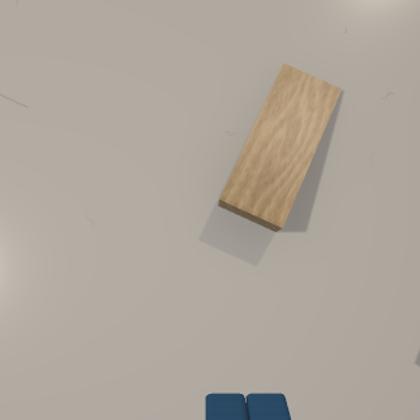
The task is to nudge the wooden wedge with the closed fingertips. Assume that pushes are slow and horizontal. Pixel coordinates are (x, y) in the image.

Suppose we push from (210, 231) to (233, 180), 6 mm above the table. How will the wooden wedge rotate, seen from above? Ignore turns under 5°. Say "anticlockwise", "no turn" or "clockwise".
clockwise
